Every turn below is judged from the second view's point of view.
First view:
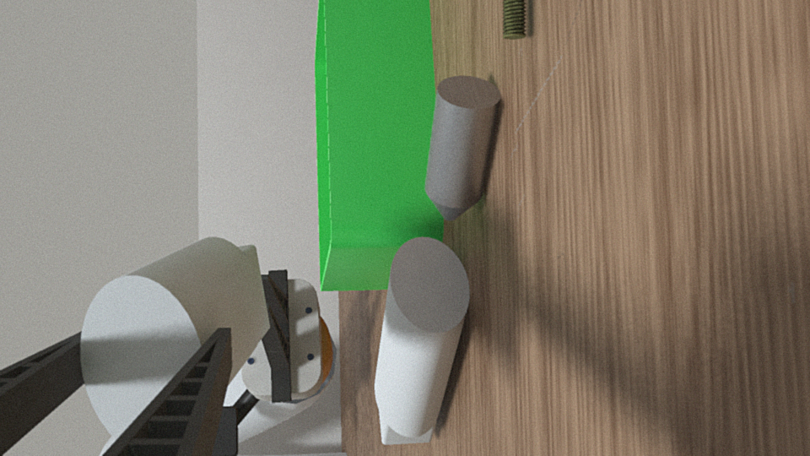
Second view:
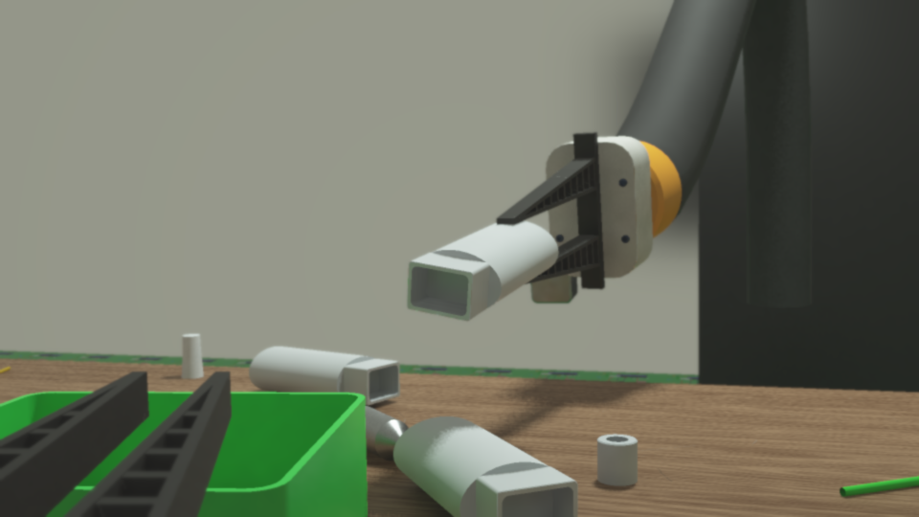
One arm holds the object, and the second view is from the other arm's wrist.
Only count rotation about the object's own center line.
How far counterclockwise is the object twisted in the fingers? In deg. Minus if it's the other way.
-9
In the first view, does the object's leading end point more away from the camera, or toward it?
away
